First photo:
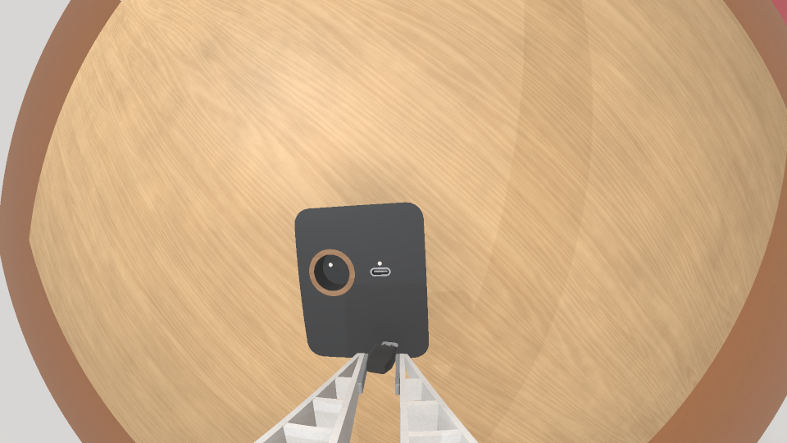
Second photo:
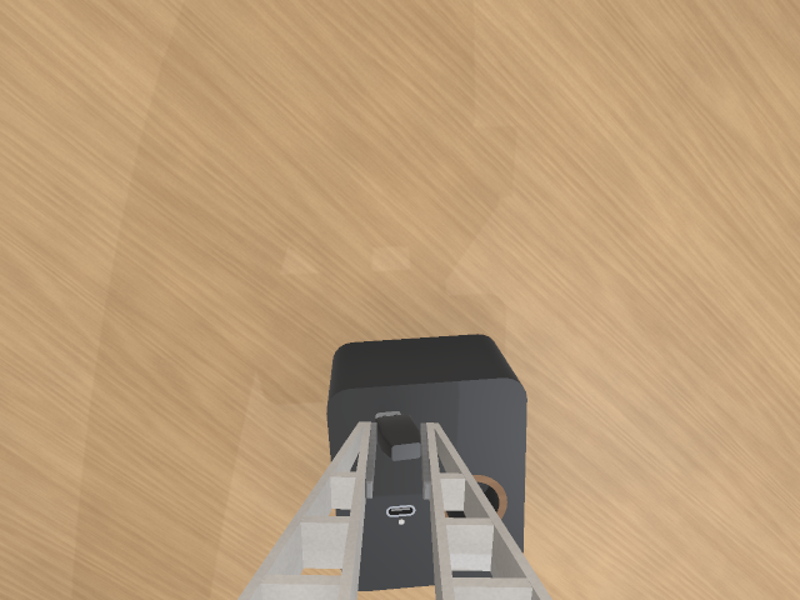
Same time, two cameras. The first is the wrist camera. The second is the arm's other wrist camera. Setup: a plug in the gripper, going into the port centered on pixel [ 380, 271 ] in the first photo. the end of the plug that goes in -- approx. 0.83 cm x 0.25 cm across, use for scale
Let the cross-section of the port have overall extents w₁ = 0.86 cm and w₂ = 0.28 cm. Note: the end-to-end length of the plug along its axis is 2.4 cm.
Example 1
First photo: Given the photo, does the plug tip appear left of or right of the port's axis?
right
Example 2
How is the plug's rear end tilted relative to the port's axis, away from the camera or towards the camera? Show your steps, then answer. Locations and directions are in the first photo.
Tip at [390, 344]
20 mm back along its center line: [378, 364]
If it were straight, that would be at [385, 362]
The difference has a component of 4.2 px away from the camera
At about 1.86 px/mm, that's 4.2 / 1.86 = 2.3 mm
Its rear end leans asin(2.3 / 20) = 7° that way, so its tip points towards the camera
Answer: away
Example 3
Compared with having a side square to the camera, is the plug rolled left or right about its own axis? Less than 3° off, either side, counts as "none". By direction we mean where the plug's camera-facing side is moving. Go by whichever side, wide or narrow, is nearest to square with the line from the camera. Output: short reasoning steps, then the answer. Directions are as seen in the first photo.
Across its tip, its midline runs from [382, 343] to [398, 344]
Square to the camera, that would run from [383, 340] to [397, 347]
So it's rolled about 26° left
Answer: left
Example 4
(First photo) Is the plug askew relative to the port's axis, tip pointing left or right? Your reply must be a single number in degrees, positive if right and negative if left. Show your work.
Tip at [390, 344]
20 mm back along its center line: [378, 364]
If it were straight, that would be at [385, 362]
The difference has a component of 6.2 px left
At about 2.23 px/mm, that's 6.2 / 2.23 = 2.8 mm
Its rear end leans asin(2.8 / 20) = 8° that way, so its tip points right
Answer: 8
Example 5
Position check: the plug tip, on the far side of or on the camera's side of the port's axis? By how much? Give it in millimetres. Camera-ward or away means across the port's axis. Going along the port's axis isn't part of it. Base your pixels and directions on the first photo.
far side, 34.1 mm
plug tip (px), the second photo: [387, 415]
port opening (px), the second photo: [400, 511]
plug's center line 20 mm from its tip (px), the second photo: [402, 445]
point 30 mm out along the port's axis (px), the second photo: [408, 579]
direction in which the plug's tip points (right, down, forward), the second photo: [-0.23, -0.22, 0.95]
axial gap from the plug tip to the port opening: 1.7 mm
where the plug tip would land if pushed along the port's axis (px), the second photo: [387, 412]
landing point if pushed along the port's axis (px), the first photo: [390, 342]
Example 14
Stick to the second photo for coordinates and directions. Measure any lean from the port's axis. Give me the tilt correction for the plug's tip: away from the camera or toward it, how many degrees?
Toward the camera, 3°
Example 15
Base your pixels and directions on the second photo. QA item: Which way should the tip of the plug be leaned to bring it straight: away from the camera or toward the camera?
The tip should be leaned 3° toward the camera.
